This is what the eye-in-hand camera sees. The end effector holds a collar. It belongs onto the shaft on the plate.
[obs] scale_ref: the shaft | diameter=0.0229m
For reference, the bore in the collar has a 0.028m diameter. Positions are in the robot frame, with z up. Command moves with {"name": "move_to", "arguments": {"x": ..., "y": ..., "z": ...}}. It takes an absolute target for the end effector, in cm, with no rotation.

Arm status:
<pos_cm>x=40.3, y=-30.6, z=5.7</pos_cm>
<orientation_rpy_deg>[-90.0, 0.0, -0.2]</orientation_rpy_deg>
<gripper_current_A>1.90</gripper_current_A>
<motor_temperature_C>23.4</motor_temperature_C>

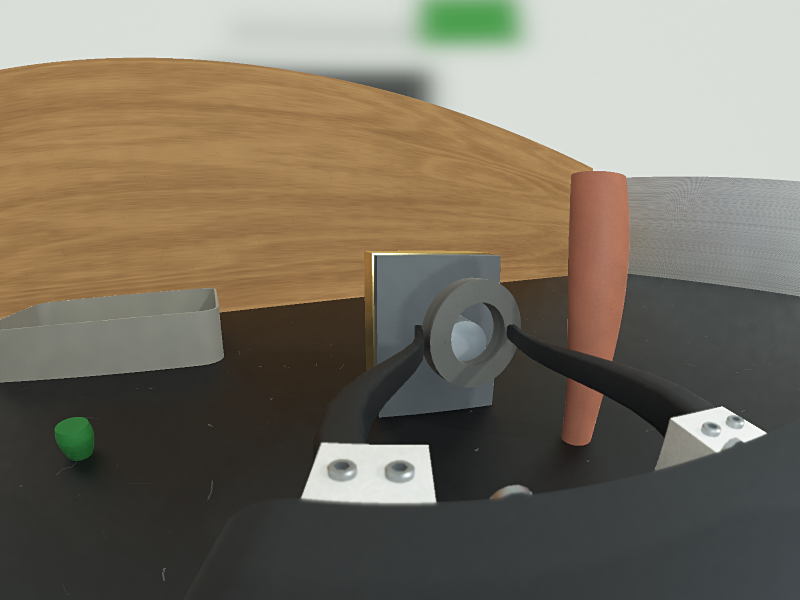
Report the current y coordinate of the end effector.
-30.6 cm
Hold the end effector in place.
{"name": "move_to", "arguments": {"x": 40.3, "y": -30.6, "z": 5.7}}
